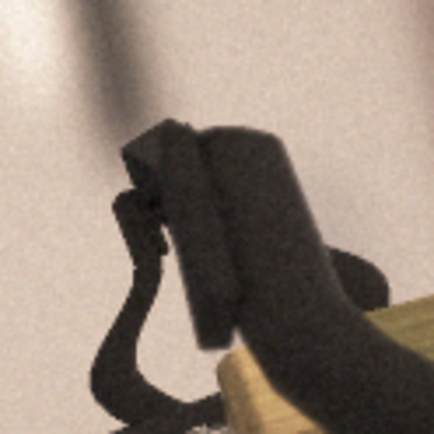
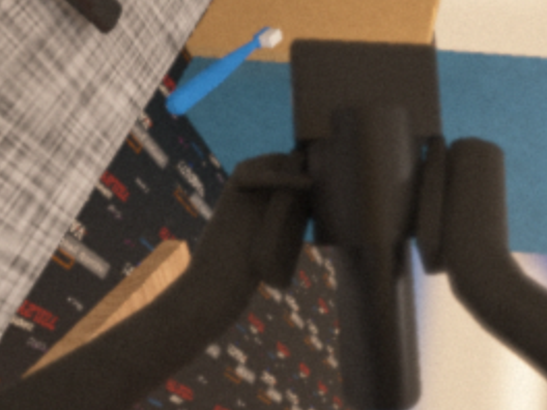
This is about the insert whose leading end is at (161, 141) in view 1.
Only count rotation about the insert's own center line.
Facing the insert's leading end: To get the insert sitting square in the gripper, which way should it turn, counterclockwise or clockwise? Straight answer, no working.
Clockwise

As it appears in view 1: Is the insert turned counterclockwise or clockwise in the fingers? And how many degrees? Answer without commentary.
Counterclockwise, 22 degrees
